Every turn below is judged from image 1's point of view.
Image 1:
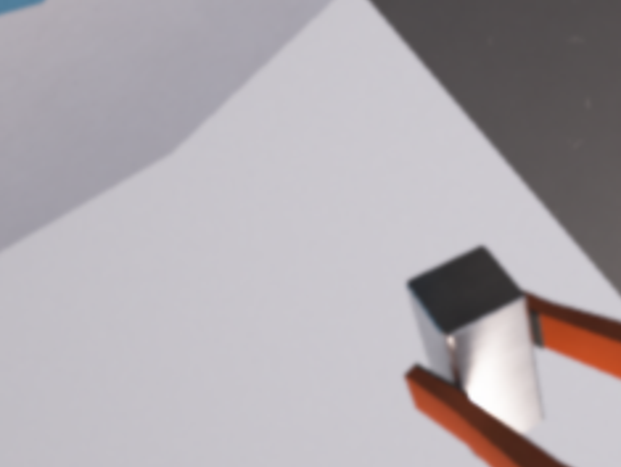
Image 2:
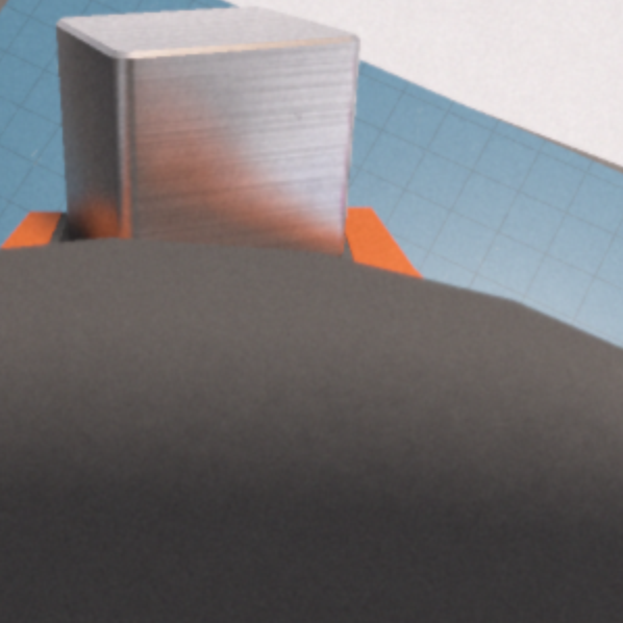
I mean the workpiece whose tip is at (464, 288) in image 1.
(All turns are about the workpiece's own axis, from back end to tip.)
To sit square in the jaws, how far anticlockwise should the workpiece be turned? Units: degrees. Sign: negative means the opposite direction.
22
